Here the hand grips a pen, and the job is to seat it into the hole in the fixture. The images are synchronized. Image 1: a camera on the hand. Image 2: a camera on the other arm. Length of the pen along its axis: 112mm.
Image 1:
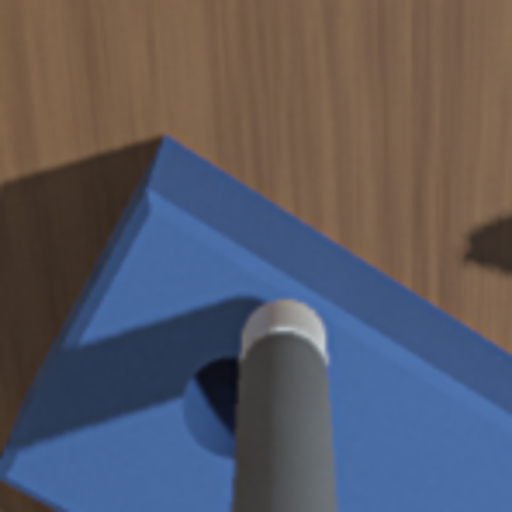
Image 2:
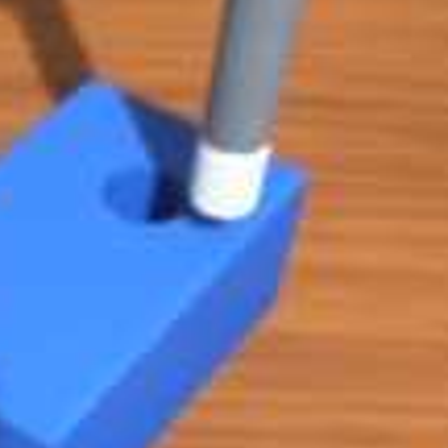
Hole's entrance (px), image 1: (235, 408)
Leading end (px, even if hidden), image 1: (283, 338)
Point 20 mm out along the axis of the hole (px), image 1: (229, 480)
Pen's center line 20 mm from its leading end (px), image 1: (283, 405)
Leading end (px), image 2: (221, 200)
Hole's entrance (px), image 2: (145, 195)
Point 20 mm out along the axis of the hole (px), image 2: (163, 78)
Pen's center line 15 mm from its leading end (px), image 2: (240, 111)
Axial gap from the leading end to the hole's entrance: 0.005 m
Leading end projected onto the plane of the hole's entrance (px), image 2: (216, 227)
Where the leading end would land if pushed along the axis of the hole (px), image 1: (283, 323)

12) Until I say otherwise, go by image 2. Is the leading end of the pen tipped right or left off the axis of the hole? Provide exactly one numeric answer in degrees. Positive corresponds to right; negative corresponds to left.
0

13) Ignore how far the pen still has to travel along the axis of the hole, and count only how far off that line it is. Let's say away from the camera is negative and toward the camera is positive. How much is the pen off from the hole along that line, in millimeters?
+4 mm

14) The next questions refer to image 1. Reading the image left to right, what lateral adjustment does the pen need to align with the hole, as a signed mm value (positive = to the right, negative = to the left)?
-5 mm

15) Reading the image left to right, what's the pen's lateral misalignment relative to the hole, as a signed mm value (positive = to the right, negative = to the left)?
+5 mm
